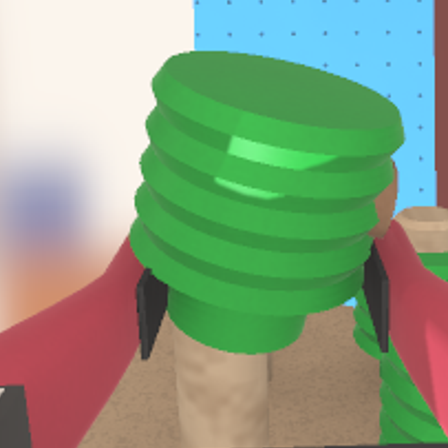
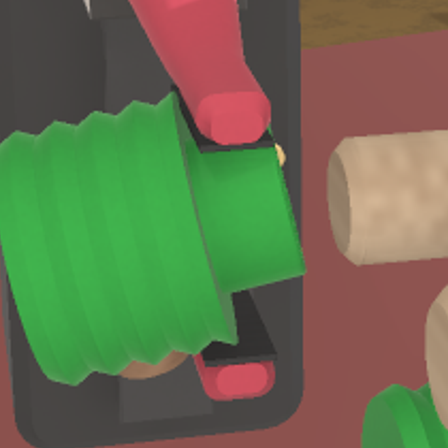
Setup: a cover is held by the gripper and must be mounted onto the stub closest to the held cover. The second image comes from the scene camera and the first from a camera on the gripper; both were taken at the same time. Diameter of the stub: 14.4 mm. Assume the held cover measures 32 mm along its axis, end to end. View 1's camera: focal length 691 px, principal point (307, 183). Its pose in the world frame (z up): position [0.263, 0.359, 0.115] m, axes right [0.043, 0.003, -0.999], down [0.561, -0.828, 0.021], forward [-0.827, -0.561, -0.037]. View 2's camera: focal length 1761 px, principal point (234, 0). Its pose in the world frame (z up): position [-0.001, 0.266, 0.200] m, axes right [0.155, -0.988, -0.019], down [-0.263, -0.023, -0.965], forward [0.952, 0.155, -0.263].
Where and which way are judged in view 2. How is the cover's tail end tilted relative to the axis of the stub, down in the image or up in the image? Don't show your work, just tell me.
Down
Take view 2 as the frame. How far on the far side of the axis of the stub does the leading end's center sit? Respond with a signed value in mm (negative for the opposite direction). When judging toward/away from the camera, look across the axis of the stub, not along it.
12.2
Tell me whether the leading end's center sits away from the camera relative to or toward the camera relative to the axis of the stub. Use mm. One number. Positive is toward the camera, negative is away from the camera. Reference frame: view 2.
-12.2
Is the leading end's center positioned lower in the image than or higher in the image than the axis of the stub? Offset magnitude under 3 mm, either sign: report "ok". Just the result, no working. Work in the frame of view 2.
ok
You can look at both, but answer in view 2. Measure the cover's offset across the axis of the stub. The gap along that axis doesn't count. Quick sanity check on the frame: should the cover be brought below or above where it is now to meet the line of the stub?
Below
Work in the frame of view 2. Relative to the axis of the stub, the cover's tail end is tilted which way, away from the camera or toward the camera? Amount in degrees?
Away, 12°
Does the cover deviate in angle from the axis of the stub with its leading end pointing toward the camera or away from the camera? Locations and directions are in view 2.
Toward
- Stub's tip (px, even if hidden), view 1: (218, 299)
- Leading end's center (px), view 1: (235, 311)
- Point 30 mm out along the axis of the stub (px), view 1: (209, 105)
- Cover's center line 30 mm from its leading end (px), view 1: (281, 102)
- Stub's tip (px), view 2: (338, 202)
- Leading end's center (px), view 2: (287, 195)
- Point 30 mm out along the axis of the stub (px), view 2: (72, 225)
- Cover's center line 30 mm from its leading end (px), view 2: (44, 257)
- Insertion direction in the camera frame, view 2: [0.98, -0.06, 0.17]
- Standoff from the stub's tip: 3.5 mm
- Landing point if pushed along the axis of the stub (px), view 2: (315, 193)
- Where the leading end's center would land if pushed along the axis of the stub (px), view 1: (236, 335)
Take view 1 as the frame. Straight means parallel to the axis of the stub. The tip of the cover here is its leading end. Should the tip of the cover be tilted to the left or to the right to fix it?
The tip should be tilted to the right.
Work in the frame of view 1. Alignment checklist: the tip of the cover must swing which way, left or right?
right
